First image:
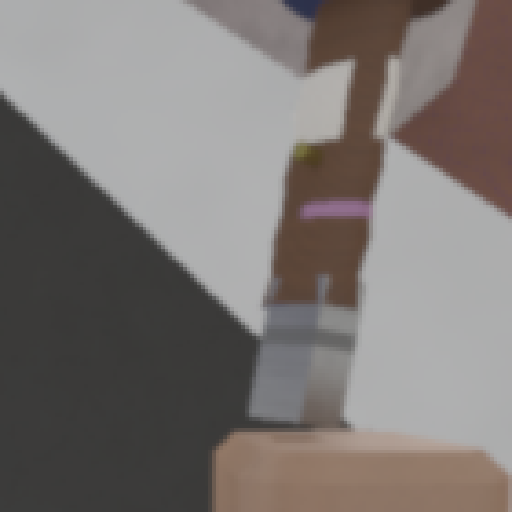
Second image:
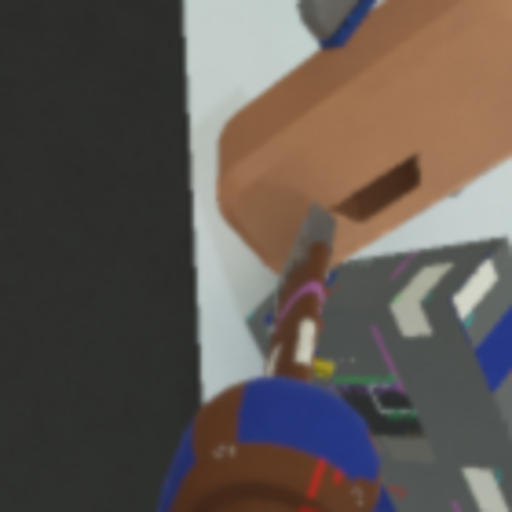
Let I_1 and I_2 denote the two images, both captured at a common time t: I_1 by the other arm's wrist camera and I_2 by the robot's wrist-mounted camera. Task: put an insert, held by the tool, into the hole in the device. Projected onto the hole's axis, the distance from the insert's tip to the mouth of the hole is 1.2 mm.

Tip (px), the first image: (287, 421)
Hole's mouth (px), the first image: (294, 437)
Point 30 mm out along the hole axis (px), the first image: (299, 127)
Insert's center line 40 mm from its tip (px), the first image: (352, 53)
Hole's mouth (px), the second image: (380, 194)
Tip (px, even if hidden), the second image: (310, 241)
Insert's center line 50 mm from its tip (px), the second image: (268, 474)
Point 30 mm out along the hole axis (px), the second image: (403, 340)
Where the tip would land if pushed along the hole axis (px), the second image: (310, 235)
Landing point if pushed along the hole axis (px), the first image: (286, 433)

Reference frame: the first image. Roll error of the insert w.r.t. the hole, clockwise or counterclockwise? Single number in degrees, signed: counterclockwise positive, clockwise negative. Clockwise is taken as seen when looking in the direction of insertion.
35

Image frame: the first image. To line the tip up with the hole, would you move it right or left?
Right

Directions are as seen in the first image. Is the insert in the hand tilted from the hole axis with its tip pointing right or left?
Left

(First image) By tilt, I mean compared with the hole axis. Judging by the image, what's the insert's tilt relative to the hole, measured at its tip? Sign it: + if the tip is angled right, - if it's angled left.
-9°

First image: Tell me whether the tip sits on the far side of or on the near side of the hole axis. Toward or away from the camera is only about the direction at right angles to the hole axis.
Far side

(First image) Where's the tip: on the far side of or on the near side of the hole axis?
Far side

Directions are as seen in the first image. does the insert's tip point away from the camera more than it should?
no

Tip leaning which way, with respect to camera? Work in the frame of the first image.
Toward the camera.
